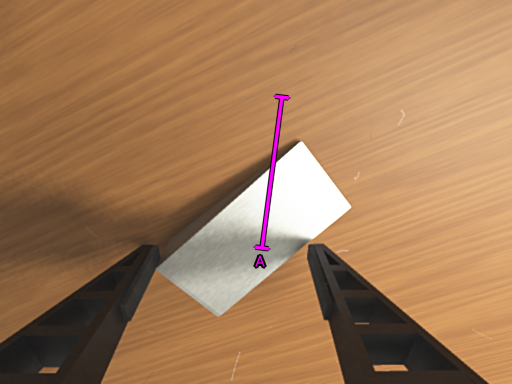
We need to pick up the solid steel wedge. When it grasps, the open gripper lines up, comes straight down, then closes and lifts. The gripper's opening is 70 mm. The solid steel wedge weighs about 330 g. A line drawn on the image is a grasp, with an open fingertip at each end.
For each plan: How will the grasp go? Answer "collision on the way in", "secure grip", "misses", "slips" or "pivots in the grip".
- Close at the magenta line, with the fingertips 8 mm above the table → collision on the way in
